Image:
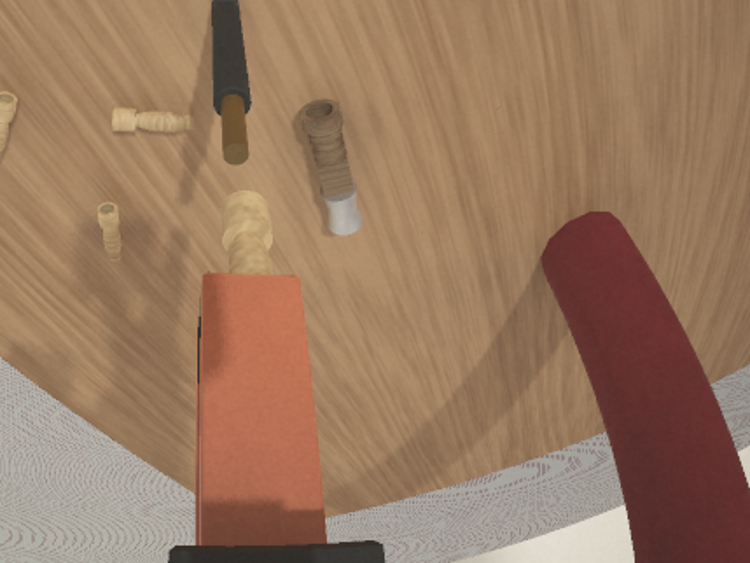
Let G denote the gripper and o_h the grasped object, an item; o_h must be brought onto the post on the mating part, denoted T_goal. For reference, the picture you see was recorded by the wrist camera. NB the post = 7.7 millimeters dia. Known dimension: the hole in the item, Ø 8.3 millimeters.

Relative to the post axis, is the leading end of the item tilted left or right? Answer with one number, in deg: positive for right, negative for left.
-1
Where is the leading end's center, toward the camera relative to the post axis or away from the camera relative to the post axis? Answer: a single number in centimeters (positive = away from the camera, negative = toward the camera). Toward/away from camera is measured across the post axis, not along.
-0.1
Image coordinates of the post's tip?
(235, 154)
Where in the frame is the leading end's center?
(244, 208)
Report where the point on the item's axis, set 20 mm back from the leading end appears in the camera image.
(250, 265)
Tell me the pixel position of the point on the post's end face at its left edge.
(222, 155)
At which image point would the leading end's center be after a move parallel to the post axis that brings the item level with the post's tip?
(240, 150)
